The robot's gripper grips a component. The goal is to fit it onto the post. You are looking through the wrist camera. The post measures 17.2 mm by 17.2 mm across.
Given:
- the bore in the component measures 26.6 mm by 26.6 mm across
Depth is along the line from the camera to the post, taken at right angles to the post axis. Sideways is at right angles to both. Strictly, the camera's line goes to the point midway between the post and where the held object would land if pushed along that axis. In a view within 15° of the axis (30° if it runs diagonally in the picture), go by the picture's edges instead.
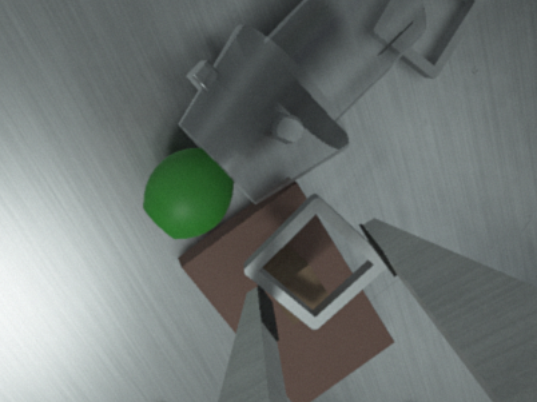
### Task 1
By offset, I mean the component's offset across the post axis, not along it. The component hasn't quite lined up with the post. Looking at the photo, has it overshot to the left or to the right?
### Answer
It has overshot to the right.
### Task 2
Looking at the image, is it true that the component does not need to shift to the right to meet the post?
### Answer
Yes
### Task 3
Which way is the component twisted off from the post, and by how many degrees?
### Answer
Counterclockwise, 14.5°
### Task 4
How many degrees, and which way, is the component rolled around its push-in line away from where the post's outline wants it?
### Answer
14.5° counterclockwise.
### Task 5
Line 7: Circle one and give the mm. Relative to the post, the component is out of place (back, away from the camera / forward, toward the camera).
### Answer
Forward, toward the camera, 12 mm
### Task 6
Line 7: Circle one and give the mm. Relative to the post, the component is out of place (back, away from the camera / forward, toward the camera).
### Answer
Forward, toward the camera, 12 mm
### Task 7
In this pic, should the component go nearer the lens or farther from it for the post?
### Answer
Farther
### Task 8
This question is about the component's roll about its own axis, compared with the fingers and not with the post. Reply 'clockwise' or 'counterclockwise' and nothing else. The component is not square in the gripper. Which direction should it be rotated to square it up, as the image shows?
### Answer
clockwise
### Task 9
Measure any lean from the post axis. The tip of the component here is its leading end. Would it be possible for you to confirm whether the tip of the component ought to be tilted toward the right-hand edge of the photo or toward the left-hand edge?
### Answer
It ought to be tilted toward the left-hand edge.
